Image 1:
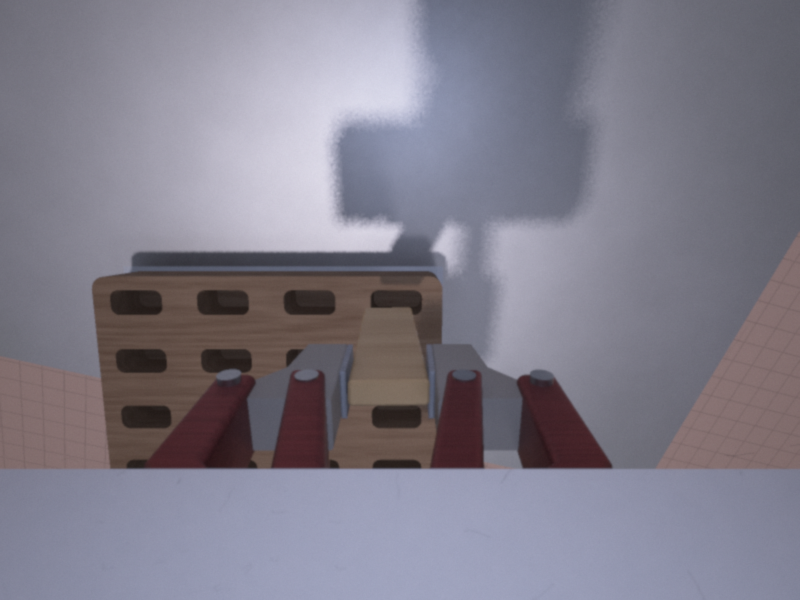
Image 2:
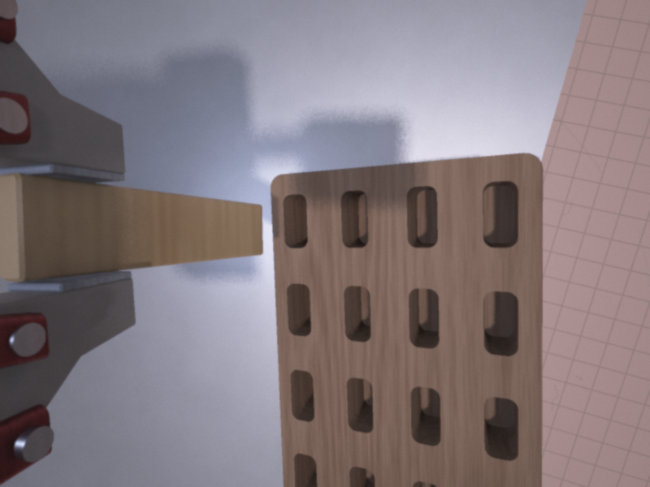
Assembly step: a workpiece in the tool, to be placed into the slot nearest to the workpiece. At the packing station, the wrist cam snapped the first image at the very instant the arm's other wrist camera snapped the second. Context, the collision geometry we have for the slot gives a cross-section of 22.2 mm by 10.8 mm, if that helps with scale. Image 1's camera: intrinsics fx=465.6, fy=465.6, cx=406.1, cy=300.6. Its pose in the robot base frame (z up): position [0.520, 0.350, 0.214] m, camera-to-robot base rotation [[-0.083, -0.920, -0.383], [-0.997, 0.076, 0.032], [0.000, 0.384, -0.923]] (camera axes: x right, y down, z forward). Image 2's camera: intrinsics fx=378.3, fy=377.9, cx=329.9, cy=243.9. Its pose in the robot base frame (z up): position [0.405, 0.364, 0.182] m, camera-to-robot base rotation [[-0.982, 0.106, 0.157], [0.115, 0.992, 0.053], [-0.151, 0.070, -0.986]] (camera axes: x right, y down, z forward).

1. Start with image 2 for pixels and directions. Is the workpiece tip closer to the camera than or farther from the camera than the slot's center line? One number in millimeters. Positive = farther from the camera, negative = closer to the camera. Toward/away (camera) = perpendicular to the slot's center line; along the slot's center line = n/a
0

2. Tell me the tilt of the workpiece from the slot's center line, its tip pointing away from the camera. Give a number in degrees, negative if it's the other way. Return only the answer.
2

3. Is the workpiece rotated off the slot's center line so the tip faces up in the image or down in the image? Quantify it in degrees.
Down, 2°

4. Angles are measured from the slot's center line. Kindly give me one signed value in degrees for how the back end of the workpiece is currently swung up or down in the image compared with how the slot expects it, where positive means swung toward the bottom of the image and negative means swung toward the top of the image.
-2°

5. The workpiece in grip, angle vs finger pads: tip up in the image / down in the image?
Down

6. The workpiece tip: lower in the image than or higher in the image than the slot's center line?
Lower

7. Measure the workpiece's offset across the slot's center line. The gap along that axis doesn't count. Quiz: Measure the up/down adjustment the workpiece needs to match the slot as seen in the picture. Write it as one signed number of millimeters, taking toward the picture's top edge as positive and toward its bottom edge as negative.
+2 mm

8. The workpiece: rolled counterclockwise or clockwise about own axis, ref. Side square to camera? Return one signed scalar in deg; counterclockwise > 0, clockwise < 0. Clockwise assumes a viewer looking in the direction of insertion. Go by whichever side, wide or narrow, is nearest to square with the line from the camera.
2

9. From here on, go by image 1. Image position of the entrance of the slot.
(396, 302)

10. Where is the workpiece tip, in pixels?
(388, 315)

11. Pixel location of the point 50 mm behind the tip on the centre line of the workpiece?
(388, 357)

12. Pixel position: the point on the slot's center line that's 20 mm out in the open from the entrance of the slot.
(395, 310)

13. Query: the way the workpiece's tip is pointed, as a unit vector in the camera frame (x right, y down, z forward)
[-0.04, -0.19, 0.98]

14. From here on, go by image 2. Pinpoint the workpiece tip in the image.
(256, 229)

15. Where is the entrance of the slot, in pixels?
(295, 221)

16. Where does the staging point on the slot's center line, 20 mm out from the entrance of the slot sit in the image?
(269, 222)

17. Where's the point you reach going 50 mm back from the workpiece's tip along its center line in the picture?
(135, 228)

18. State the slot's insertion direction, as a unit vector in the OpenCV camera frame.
[0.38, -0.07, 0.92]

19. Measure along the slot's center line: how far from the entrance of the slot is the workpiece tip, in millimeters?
29 mm

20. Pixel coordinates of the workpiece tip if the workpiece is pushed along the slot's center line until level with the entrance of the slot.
(295, 227)

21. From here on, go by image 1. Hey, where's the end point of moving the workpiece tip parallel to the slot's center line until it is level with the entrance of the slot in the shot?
(390, 302)

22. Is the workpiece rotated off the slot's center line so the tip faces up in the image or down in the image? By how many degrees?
Up, 2°
